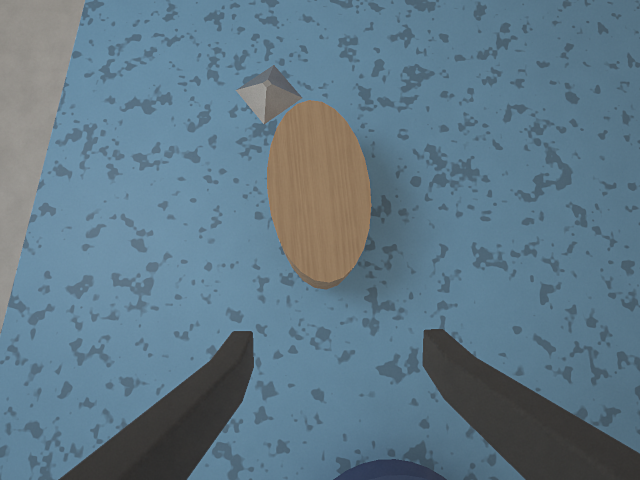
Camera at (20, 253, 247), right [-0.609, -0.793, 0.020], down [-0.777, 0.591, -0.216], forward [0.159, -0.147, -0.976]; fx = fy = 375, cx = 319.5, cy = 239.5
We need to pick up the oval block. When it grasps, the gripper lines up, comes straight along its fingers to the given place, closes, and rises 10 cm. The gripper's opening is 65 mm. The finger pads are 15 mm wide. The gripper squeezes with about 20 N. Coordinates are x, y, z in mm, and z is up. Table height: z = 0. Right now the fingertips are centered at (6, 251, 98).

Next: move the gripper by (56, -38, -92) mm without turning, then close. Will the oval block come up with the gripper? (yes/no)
yes
